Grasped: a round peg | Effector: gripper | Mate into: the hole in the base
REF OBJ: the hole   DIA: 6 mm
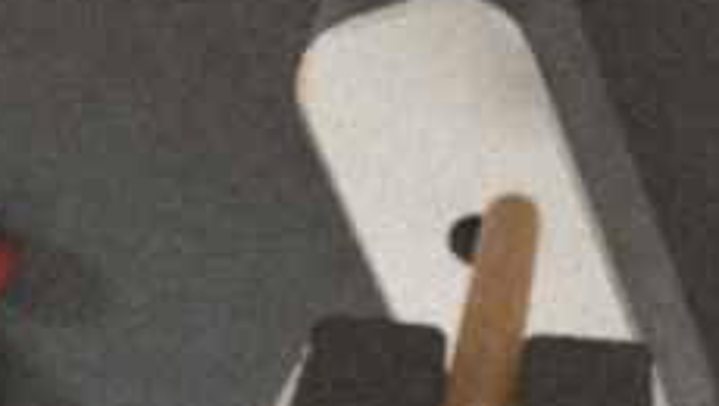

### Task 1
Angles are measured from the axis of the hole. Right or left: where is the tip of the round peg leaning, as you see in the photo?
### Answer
right
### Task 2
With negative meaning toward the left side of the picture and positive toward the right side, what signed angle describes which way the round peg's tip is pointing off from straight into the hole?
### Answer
+2°
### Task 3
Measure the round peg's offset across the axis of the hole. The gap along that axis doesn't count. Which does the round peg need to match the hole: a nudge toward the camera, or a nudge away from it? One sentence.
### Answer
It needs a nudge away from the camera.
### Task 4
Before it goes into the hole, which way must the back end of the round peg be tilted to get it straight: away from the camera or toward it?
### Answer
The back end must be tilted 6° away from the camera.
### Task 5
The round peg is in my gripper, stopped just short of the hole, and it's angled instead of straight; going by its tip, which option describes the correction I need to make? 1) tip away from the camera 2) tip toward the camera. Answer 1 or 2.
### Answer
2
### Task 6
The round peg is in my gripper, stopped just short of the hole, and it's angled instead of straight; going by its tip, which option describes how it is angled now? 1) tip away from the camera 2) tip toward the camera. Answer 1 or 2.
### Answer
1
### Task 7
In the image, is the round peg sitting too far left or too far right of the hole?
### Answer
Right
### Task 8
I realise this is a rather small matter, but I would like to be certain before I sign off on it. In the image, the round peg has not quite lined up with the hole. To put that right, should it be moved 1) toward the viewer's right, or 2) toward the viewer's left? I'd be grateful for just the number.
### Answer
2
